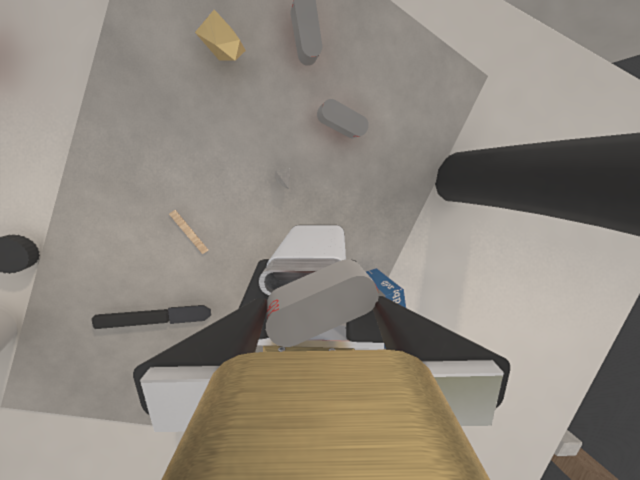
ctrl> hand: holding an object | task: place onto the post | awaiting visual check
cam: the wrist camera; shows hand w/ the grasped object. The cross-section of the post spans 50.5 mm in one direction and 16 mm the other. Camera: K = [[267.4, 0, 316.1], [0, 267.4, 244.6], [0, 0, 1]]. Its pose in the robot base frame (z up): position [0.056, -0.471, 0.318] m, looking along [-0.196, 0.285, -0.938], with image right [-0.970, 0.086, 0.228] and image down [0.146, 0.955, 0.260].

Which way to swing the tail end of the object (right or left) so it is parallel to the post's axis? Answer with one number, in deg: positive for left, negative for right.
12
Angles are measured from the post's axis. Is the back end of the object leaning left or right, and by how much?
Right, 12°
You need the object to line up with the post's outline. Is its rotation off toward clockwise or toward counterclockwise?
It's off toward counterclockwise.
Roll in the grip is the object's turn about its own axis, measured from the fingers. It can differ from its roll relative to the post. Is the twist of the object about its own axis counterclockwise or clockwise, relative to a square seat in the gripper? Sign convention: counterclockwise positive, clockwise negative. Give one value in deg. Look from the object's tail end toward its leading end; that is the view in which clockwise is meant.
21
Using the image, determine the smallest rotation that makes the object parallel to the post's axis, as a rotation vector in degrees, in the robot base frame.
[0, 13, 0]
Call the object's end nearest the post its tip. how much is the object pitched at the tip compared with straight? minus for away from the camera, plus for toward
-4°
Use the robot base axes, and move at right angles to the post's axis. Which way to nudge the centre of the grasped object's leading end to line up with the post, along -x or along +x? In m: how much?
0.008 m +x
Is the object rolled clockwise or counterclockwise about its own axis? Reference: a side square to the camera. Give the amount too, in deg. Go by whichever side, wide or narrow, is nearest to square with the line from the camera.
6° counterclockwise
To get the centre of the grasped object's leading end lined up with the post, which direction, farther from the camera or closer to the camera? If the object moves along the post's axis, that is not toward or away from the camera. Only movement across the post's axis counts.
Farther
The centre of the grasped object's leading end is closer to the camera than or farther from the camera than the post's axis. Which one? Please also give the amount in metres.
0.002 m closer
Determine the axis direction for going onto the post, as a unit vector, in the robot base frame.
[-0.31, 0.00, -0.95]
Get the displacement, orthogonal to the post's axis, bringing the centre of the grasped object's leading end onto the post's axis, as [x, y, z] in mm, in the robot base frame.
[8.5, -0.5, -2.7]
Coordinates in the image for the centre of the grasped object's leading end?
[315, 290]
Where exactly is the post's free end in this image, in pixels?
[301, 283]
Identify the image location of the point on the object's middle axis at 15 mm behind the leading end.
[320, 303]
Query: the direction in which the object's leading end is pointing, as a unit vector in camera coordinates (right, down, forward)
[-0.14, -0.27, 0.95]
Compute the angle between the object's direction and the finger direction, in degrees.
8
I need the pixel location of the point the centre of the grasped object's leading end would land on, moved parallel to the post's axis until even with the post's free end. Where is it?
[317, 283]
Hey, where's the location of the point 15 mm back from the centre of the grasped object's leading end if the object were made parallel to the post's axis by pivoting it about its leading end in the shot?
[313, 304]
